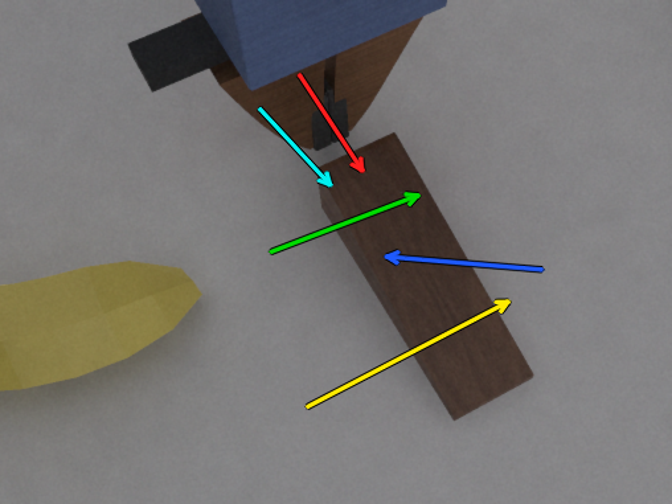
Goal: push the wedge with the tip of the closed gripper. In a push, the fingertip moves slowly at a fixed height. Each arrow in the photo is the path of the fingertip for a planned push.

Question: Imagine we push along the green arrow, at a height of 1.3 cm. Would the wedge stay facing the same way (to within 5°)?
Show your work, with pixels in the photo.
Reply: The push goes from [271, 251] to [417, 195].
In the photo, it goes mostly right.
The center of mass is at [405, 250]. Projected to the push's height, it's at [405, 242].
The push's line passes above the center of mass.
Pushing right, above the center of mass, turns it clockwise.
Answer: No.
